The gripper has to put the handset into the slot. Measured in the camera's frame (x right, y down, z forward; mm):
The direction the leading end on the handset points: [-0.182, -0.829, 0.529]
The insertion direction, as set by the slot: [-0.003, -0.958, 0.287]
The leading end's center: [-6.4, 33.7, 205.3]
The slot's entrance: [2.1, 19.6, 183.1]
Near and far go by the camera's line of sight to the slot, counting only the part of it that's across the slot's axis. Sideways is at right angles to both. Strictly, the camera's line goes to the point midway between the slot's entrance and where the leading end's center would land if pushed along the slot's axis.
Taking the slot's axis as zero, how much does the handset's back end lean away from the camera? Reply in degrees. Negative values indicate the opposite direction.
-16
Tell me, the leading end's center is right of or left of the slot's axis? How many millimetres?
Left, 8.2 mm
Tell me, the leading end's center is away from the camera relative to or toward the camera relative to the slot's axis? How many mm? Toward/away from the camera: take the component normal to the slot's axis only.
Away, 25.4 mm
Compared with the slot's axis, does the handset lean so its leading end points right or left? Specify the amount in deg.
Left, 10 degrees
